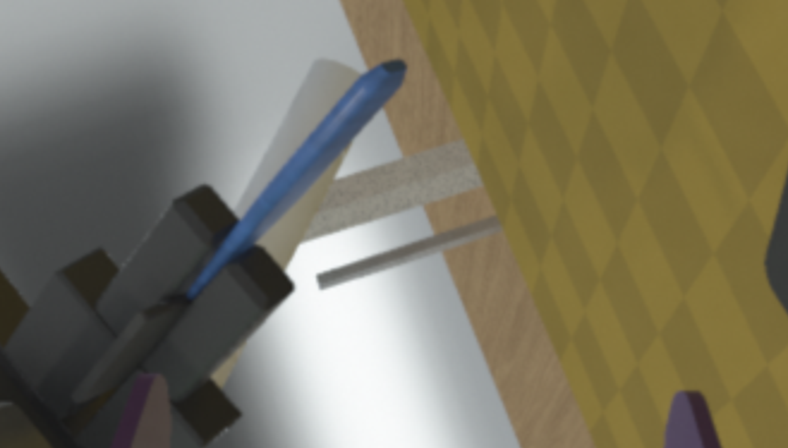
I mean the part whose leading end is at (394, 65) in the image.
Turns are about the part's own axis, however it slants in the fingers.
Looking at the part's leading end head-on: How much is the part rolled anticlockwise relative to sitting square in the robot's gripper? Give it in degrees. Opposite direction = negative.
-8
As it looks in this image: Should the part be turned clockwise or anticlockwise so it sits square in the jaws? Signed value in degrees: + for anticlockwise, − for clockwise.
8
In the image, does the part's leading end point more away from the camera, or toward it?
Toward
